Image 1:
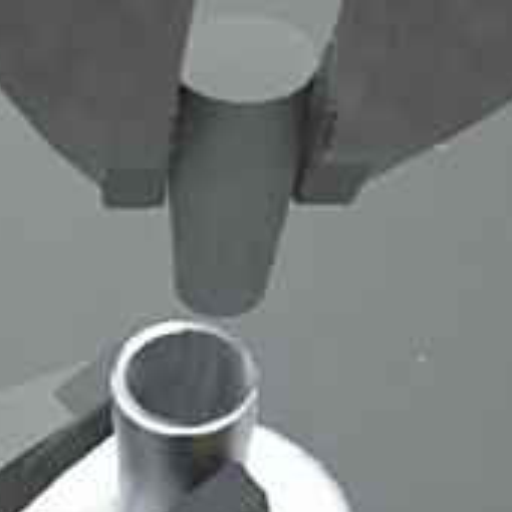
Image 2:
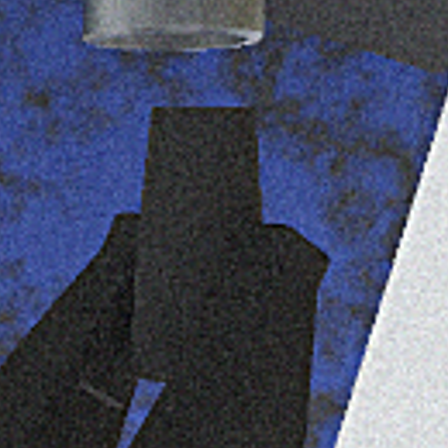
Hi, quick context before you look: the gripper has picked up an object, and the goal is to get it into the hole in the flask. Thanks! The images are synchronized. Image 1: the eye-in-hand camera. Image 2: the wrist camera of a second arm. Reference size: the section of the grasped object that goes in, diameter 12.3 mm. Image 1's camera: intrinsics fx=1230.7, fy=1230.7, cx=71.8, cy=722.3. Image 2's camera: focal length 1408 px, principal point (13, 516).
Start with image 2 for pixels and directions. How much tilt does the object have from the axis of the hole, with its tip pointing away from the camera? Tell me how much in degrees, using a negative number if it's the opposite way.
-3
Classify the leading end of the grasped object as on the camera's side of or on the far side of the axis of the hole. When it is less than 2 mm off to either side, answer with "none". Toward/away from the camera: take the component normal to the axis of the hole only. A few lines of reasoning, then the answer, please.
Image 2: tip at (203, 106), hole at (172, 41)
Image 1: tip at (220, 285), hole at (184, 374)
Let g be the gap along the axis, d the offset away from image 2's camera, and s the offset to the right in image 2
s ≈ 3.0 mm
In image 2 it looks 5.9 mm out along the axis: 0.99 g + 0.1 d = 5.9
In image 1 it looks 3.5 mm across the axis (right is positive): 0.71 d - 0.71 s = 3.5
Solving: g = 5.2 mm, d = 7.9 mm
Answer: far side
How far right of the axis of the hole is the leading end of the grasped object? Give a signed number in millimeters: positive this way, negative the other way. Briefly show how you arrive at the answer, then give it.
Tip at (203, 106), hole at (172, 41)
Gap along the axis ≈ 5.1 mm
Pushed straight in, it lands at (204, 50)
Its miss has a component of 32.9 px right
Scale that way ≈ 11.08 px/mm
Offset = 32.9 / 11.08 = 3.0 mm
Answer: +3.0
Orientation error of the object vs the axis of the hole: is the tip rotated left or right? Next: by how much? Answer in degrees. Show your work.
Tip at (203, 106)
20 mm back along its center line: (198, 318)
If it were straight, that would be at (196, 320)
The difference has a component of 1.4 px right
At about 10.3 px/mm, that's 1.4 / 10.3 = 0.1 mm
Its tail end leans asin(0.1 / 20) = 0° that way
Answer: 0°
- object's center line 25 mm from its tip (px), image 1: (243, 60)
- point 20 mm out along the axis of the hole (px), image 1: (188, 223)
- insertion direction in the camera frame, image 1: [0.06, 0.46, 0.89]
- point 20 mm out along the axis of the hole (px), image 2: (166, 271)
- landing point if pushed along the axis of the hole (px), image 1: (218, 321)
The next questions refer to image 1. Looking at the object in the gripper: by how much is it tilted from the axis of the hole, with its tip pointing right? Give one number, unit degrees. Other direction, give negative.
-2
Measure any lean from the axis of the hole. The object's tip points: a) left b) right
a
